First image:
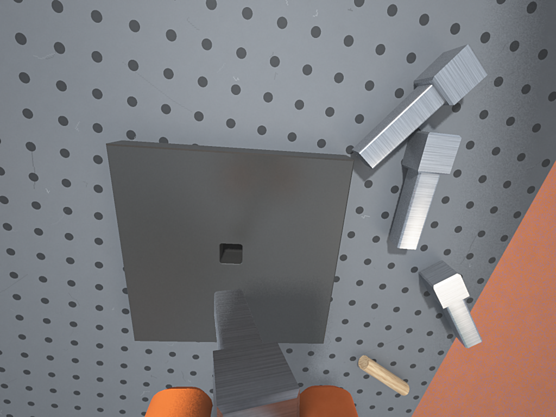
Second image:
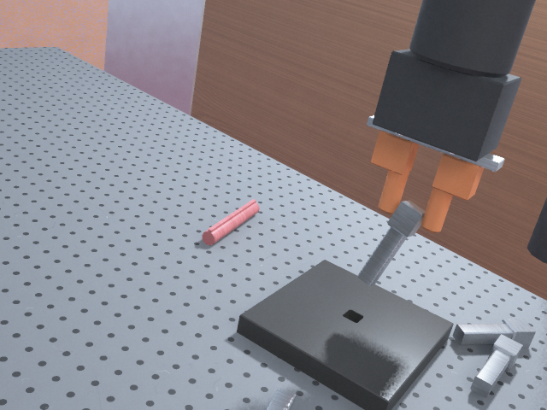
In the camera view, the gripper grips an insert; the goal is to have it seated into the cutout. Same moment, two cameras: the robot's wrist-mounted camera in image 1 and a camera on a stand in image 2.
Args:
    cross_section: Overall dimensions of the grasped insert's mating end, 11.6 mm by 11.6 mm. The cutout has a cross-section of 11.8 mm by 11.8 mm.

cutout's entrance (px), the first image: (230,254)
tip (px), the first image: (228,303)
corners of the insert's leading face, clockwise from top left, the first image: (214,291), (242,288), (242,315), (214,319)
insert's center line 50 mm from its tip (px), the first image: (250,396)
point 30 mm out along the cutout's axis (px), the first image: (222,290)
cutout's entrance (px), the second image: (353,316)
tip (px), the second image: (366,280)
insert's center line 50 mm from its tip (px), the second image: (406,220)
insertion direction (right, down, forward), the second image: [-0.18, 0.89, 0.42]
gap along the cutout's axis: 0.034 m
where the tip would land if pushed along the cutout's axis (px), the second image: (354,320)
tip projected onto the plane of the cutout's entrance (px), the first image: (236,260)
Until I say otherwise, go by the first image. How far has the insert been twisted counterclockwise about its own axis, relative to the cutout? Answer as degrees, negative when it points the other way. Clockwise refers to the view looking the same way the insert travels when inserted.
1.0
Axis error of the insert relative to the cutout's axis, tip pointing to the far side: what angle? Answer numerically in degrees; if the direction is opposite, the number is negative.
17.5
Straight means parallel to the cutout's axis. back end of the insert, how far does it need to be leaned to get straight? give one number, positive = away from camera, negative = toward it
+17.5°
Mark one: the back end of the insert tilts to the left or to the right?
right
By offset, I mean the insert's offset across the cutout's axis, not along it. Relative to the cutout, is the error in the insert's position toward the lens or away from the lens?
Away from the lens
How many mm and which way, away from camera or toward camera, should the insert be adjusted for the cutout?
3 mm toward the camera.
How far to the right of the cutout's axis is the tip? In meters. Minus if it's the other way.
0.004
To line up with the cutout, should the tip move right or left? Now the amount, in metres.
left, 0.004 m
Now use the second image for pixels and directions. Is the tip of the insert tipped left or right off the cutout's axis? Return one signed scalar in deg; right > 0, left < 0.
-16.9
